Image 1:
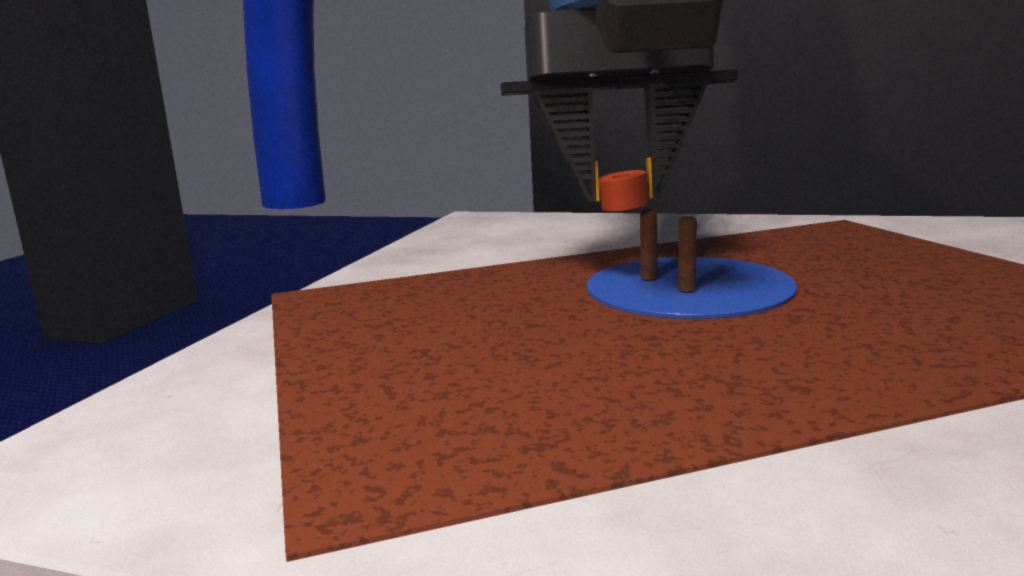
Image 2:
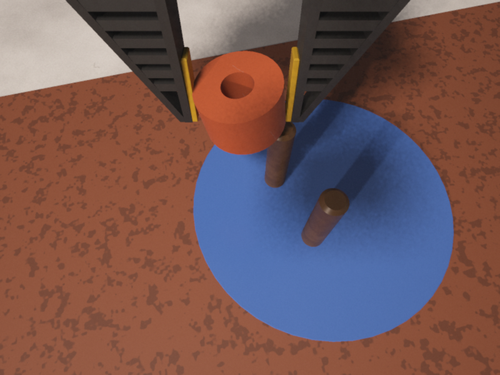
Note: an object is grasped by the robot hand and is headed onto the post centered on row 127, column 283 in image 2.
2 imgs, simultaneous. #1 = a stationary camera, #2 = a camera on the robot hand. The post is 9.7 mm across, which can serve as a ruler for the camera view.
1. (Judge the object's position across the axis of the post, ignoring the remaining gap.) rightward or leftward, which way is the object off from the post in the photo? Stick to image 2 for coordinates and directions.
leftward
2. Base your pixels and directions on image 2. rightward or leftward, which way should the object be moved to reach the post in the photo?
rightward
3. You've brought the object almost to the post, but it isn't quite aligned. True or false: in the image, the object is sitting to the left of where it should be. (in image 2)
True
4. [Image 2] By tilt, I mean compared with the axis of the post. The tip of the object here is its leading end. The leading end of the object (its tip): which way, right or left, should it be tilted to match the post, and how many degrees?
Left, 8°
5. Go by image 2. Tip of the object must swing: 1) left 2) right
1
